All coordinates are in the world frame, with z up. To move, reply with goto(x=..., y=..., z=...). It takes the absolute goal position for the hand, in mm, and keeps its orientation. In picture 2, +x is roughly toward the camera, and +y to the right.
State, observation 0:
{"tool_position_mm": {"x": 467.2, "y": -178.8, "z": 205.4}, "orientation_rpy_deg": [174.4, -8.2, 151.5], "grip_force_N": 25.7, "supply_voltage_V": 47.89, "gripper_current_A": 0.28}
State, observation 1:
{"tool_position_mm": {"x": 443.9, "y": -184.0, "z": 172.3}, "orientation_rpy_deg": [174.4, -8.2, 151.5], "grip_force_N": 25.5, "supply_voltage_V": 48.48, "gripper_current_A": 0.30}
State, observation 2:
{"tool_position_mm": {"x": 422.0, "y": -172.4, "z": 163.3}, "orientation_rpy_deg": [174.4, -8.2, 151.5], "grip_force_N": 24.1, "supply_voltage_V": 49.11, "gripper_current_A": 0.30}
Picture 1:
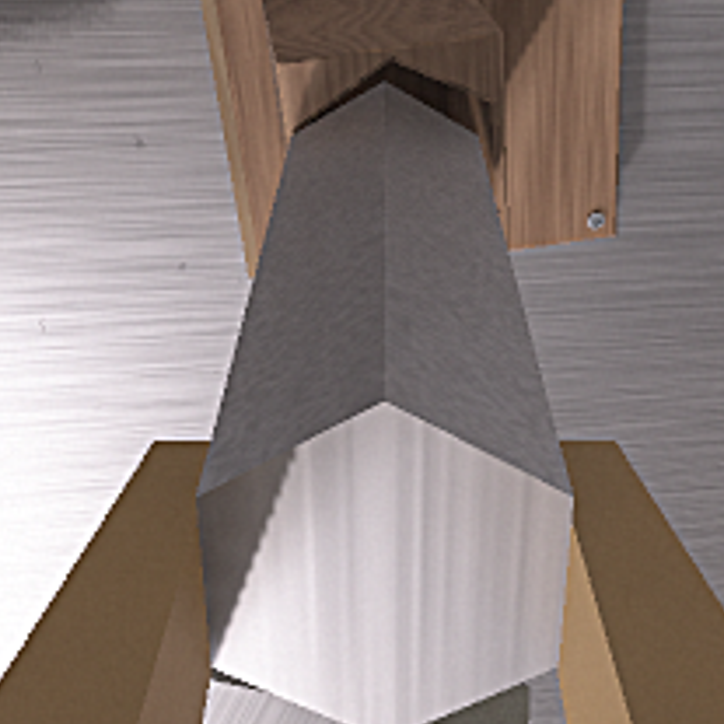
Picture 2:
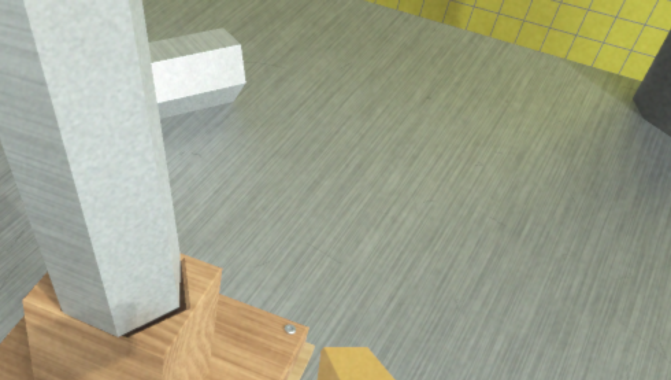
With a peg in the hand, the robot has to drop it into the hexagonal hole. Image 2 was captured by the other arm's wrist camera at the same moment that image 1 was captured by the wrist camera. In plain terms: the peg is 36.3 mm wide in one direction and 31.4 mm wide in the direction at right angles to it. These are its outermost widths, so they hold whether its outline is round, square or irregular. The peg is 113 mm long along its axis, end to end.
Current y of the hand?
-172.4
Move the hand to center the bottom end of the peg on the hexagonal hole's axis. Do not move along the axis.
goto(x=418.4, y=-172.1, z=163.3)
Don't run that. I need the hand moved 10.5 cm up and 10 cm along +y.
goto(x=422.0, y=-72.4, z=268.3)
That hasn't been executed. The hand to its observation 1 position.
goto(x=443.9, y=-184.0, z=172.3)
